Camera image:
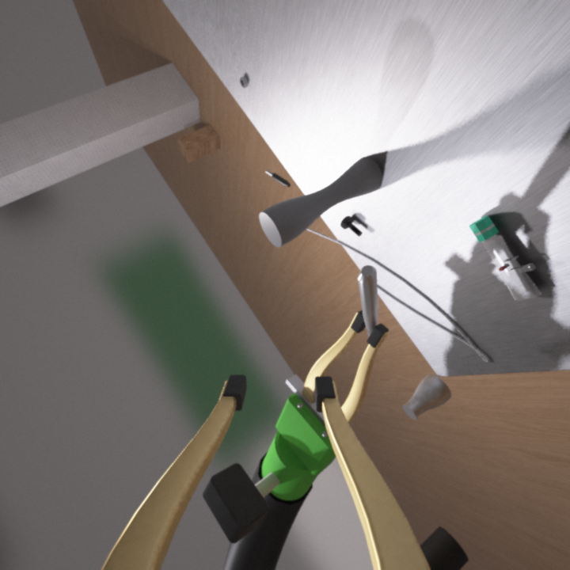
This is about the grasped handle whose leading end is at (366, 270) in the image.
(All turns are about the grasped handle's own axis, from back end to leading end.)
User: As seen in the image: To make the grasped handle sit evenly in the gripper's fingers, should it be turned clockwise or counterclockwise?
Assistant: clockwise
